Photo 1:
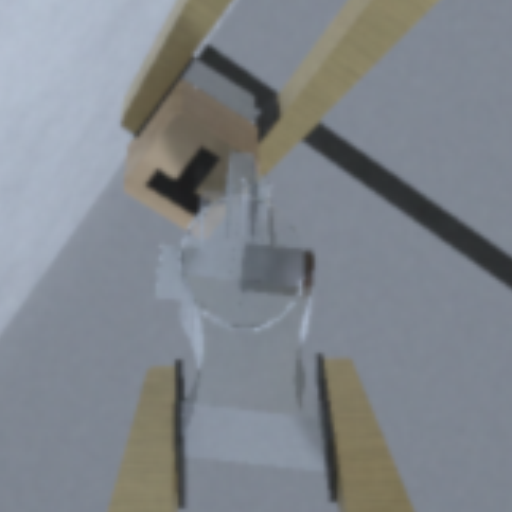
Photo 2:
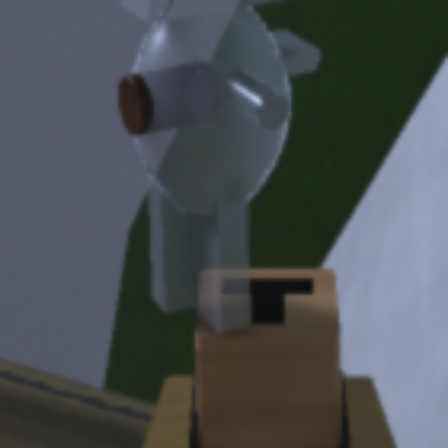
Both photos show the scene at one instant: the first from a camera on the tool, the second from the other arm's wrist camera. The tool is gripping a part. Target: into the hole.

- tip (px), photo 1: [238, 181]
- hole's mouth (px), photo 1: [191, 177]
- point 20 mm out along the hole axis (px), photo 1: [191, 240]
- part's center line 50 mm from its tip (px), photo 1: [249, 366]
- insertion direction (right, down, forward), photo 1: [0.03, -0.29, 0.96]
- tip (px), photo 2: [214, 309]
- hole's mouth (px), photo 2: [267, 301]
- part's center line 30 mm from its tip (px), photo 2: [208, 53]
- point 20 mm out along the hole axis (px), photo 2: [265, 136]
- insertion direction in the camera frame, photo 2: [0.02, 0.97, 0.26]
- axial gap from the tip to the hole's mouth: 1.2 mm
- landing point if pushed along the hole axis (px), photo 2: [214, 318]
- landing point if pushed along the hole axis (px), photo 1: [238, 178]
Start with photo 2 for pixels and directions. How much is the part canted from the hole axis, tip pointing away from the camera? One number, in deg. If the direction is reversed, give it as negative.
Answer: 0
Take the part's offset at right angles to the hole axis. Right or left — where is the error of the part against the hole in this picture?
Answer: Left
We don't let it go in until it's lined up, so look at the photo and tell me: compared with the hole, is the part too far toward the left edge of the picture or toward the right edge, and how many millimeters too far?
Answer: Toward the left edge, 6.0 mm
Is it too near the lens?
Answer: Yes
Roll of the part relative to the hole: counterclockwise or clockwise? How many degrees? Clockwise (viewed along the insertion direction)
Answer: counterclockwise, 28 deg
